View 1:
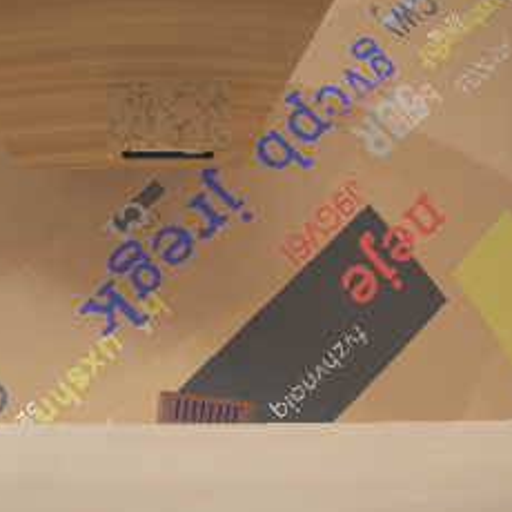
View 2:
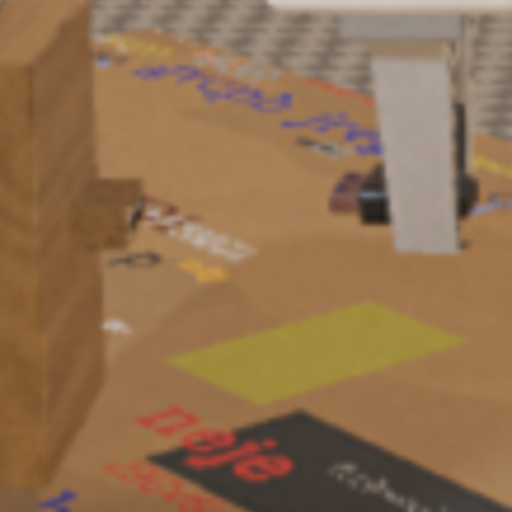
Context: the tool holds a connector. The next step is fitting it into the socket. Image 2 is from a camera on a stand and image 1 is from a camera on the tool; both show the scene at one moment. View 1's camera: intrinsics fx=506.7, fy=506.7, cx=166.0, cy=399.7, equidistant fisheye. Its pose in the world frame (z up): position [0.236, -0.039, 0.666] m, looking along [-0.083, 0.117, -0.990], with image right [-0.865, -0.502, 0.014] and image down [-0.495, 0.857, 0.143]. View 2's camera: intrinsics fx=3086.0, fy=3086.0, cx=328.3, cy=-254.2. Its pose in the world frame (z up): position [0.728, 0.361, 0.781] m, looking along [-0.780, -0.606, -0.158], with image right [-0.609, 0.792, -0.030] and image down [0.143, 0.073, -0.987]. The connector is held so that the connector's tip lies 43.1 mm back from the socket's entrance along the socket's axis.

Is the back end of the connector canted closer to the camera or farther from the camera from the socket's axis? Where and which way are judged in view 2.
Closer
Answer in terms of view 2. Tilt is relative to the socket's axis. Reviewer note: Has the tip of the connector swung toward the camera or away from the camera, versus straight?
The tip has swung 7° away from the camera.
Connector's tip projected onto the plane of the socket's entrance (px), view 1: [206, 148]
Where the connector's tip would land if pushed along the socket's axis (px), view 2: [140, 189]
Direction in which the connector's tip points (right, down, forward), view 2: [-0.97, -0.01, 0.25]
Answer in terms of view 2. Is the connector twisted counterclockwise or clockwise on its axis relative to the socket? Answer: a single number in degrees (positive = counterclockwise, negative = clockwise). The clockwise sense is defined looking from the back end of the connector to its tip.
1
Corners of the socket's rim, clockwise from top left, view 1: [121, 150], [215, 151], [212, 159], [122, 159]
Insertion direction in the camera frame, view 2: [-0.99, 0.01, 0.13]
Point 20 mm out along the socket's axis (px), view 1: [168, 262]
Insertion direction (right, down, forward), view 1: [0.00, -0.99, -0.14]
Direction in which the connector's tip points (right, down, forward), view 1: [0.12, -0.98, -0.14]
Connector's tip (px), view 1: [207, 397]
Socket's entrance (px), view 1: [168, 154]
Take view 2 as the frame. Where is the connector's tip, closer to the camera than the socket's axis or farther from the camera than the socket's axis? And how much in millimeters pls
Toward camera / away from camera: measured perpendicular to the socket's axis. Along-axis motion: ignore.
Farther, 5.2 mm
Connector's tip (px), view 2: [337, 191]
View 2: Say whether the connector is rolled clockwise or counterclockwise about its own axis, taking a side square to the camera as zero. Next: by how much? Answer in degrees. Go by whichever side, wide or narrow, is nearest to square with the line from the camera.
Unclear from this view: probably between 0° and 30° counterclockwise. A closer look or another angle would help.
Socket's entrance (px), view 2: [135, 215]
